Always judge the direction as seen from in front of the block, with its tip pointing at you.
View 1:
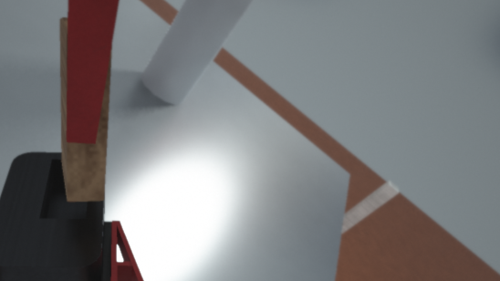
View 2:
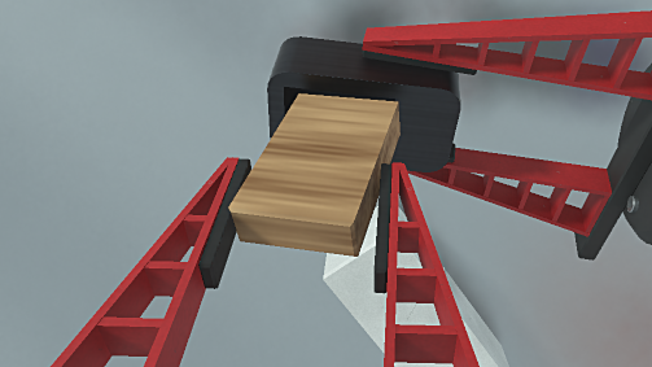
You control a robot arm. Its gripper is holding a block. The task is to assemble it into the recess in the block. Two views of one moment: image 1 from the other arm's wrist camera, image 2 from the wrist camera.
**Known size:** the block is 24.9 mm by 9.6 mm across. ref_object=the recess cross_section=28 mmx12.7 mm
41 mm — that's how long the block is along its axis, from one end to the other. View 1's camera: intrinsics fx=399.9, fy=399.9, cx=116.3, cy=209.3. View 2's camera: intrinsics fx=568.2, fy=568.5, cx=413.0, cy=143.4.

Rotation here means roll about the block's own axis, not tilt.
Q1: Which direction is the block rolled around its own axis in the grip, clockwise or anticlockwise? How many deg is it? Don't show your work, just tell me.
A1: clockwise, 5°
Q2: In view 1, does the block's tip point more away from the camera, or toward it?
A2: away
